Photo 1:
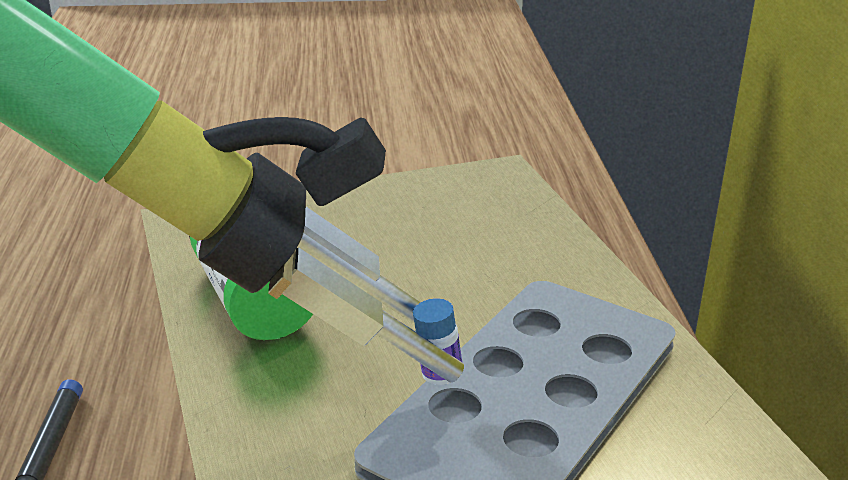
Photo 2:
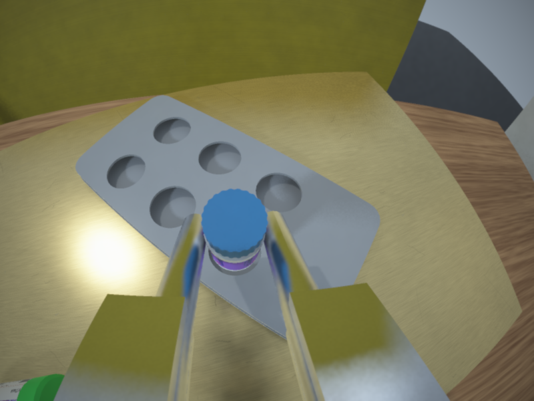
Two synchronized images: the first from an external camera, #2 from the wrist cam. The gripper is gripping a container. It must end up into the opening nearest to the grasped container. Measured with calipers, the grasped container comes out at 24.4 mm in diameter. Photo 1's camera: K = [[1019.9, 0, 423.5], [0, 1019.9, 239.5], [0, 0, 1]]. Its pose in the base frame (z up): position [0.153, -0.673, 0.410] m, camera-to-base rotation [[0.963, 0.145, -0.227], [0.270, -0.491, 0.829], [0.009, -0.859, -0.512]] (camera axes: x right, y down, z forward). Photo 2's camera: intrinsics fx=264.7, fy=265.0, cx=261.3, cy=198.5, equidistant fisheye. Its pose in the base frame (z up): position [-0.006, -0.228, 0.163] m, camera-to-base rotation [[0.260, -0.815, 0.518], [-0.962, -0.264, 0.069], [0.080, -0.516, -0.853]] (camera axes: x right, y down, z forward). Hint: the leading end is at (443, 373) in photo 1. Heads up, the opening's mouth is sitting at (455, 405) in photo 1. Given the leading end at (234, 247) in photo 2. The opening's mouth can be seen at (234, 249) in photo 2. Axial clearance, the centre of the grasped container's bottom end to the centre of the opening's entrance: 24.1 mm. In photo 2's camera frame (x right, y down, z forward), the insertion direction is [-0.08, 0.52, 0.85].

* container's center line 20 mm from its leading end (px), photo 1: (438, 346)
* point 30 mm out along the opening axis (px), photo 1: (456, 365)
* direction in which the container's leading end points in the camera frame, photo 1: [0.13, 0.84, 0.52]
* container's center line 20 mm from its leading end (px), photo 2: (234, 238)
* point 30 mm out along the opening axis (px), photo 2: (234, 229)
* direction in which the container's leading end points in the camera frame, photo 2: [-0.10, 0.39, 0.92]
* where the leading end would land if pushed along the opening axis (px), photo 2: (235, 262)
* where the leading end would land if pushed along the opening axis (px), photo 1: (442, 405)
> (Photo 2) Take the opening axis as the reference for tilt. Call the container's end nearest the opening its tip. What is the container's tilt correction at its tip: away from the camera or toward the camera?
The tip needs 8° toward the camera.
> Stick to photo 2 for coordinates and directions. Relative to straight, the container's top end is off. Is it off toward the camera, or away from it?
toward
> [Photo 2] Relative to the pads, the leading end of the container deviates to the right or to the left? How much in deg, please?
0 deg
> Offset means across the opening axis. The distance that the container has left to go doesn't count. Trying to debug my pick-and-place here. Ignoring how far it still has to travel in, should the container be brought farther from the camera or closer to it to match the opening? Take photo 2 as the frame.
Farther
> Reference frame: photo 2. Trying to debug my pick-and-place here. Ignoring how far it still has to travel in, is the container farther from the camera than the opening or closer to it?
Closer
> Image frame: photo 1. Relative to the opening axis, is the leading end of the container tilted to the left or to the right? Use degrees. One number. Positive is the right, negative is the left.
+8
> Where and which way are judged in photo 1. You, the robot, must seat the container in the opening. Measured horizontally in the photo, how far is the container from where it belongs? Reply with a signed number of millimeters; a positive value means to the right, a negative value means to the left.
-7.7 mm
